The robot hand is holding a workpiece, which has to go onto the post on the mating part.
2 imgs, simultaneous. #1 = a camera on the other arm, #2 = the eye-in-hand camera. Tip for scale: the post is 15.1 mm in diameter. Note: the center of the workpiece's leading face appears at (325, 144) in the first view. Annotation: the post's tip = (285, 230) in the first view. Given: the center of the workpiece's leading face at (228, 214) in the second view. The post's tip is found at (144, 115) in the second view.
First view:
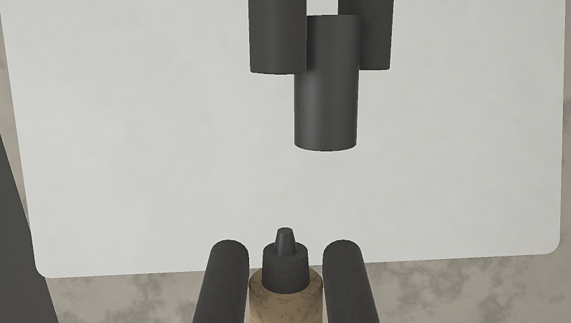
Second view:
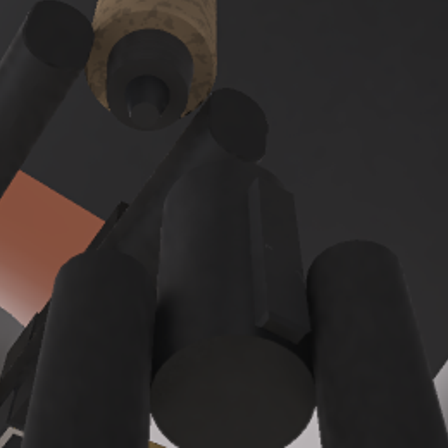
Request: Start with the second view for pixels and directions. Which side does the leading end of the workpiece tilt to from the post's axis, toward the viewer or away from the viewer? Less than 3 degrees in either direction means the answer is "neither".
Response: neither
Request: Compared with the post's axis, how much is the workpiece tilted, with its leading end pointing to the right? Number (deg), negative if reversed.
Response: 0
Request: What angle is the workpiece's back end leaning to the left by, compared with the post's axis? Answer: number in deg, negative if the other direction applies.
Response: 0
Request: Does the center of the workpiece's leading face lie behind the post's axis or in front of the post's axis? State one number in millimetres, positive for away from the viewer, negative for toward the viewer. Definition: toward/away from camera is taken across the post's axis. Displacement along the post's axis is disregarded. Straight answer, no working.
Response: 1.1
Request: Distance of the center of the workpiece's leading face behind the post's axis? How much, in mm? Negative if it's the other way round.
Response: 1.1
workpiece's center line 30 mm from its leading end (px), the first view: (326, 37)
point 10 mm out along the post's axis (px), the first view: (284, 199)
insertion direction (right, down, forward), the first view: [0.01, 0.96, 0.27]
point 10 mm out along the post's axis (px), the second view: (141, 147)
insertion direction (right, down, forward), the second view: [-0.03, -0.42, 0.91]
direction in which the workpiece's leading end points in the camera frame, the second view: [-0.03, -0.42, 0.91]
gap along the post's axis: 25.3 mm
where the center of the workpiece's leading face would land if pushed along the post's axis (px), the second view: (226, 124)
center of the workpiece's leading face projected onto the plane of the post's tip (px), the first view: (324, 223)
